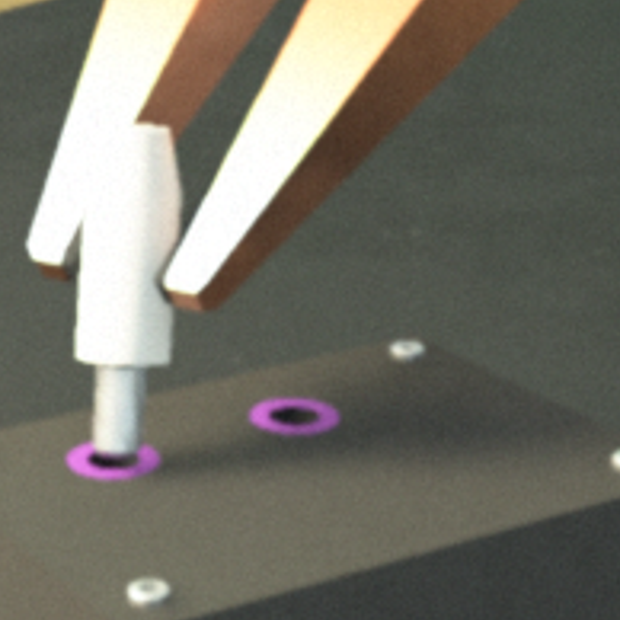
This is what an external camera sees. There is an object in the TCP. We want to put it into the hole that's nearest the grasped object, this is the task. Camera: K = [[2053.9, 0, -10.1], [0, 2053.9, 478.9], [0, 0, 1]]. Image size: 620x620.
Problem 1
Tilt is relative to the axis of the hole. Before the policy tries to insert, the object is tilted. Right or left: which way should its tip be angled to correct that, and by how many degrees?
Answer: Right, 4 degrees
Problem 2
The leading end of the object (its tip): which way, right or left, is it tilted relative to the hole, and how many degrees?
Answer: Left, 4°
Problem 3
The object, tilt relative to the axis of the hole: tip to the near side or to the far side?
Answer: near side
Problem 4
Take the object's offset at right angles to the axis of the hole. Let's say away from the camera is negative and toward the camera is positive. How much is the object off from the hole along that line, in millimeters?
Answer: +3.2 mm
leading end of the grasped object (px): (117, 454)
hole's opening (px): (113, 459)
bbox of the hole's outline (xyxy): [86, 448, 140, 470]
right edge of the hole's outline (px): (140, 459)
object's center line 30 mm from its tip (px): (134, 186)
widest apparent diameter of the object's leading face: 34 px
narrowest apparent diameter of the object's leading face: 6 px
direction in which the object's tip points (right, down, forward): [-0.05, 0.98, 0.20]
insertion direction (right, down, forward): [0.03, 0.91, 0.42]
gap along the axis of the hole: 0.21 cm
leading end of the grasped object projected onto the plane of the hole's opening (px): (117, 471)
